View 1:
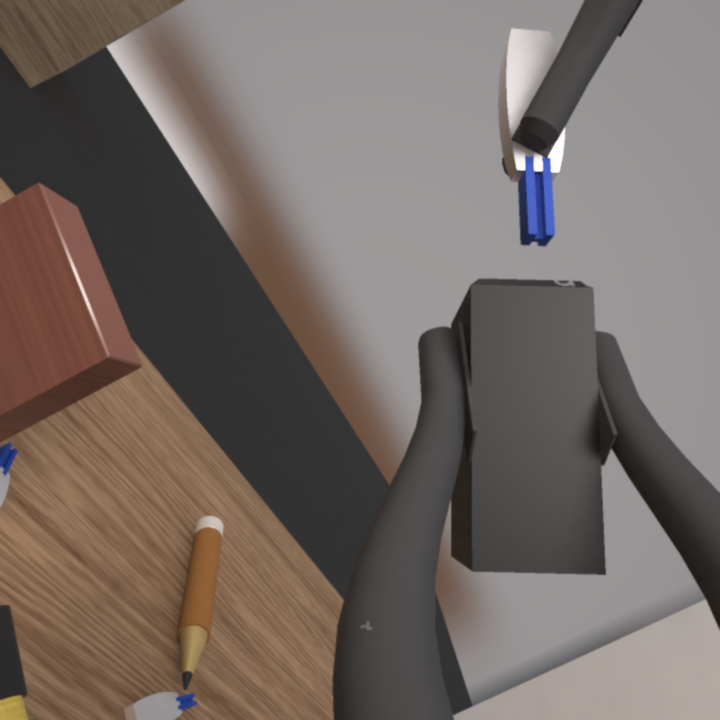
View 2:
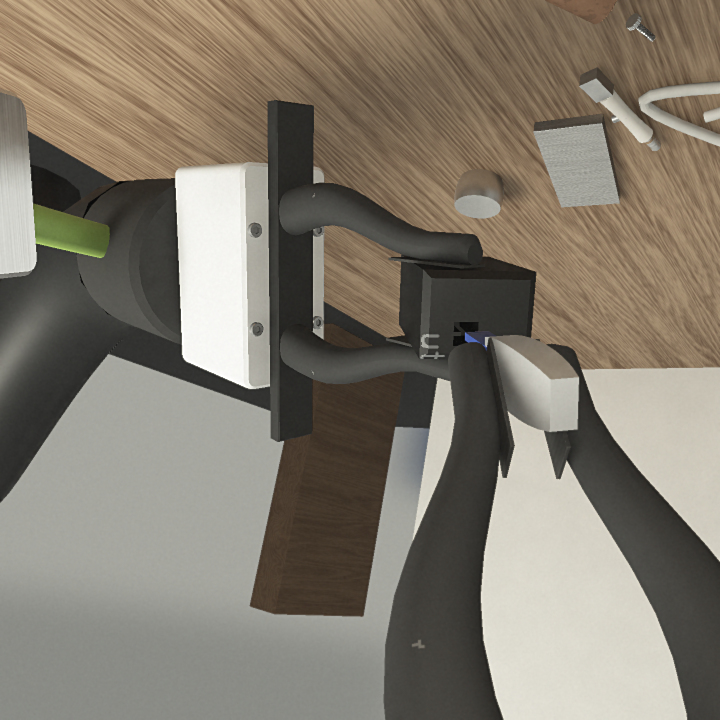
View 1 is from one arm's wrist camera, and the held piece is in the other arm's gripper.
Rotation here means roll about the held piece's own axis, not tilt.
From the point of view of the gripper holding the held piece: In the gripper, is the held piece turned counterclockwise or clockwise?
counterclockwise
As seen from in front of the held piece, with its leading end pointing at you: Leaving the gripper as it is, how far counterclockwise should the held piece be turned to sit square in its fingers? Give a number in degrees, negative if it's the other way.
+4
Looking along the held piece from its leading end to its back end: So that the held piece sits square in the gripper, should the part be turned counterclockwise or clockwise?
counterclockwise
